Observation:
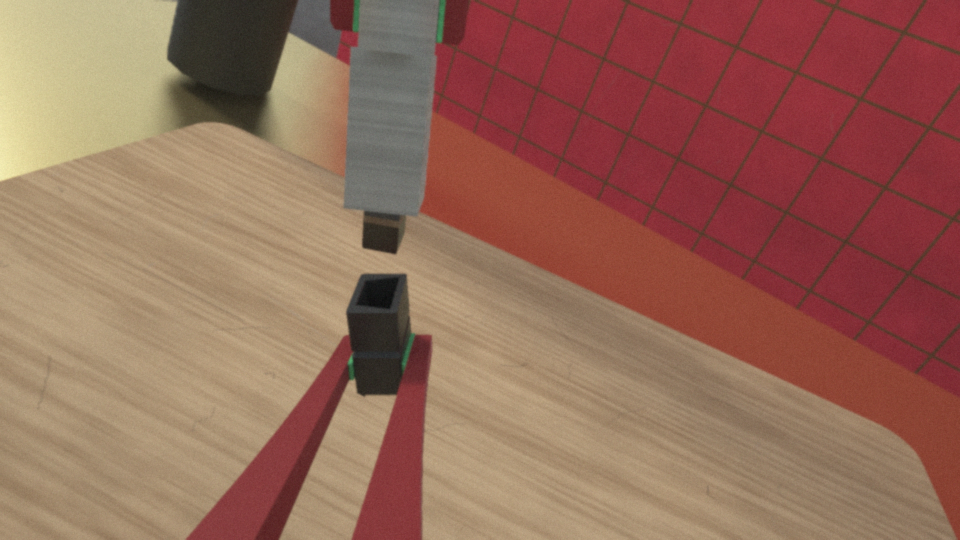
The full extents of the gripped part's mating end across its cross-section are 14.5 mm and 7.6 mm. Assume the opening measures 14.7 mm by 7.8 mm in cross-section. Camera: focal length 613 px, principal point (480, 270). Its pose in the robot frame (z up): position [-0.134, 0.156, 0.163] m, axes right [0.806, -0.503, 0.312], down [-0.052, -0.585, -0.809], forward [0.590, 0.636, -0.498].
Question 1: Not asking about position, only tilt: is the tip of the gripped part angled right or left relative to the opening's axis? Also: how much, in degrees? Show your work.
Tip at (383, 242)
30 mm back along its center line: (393, 102)
If it were straight, that would be at (370, 104)
The difference has a component of 23.5 px right
At about 5.05 px/mm, that's 23.5 / 5.05 = 4.7 mm
Its rear end leans asin(4.7 / 30) = 9° that way, so its tip points left
Answer: left, 9°
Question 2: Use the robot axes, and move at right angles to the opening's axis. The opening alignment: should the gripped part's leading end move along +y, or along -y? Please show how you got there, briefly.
Move right ≈ -2.3 mm, along [0.89, -0.34, 0.31]
Move farther from the camera ≈ 1.4 mm, along [0.39, 0.91, -0.13]
y: -2.3 × -0.34 + 1.4 × 0.91 = 2.1 mm
Answer: +y
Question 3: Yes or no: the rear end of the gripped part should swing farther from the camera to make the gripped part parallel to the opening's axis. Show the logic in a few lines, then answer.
If it were straight, the gripped part would be seen about 65° from end-on
It's seen about 72° from end-on
Its rear end leans 72 - 65 = 7° farther from the camera, so its tip points closer to the camera
Answer: no
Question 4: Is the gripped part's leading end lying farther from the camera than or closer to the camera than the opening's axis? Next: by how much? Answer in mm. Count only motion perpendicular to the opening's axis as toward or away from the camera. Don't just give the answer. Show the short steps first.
Tip at (383, 242), opening at (377, 292)
Gap along the axis ≈ 13.0 mm
Pushed straight in, it lands at (388, 294)
Its miss has a component of 3.0 px closer to the camera
Scale that way ≈ 2.12 px/mm
Offset = 3.0 / 2.12 = 1.4 mm
Answer: closer, 1.4 mm
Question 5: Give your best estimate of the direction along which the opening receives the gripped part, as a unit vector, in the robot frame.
[0.24, -0.23, -0.94]
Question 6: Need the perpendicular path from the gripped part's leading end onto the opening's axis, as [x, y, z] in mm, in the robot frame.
[-1.5, 2.1, -0.9]
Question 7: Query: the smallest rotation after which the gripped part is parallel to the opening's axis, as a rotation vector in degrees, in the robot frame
[2, -10, 3]
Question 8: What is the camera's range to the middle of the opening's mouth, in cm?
14.3 cm
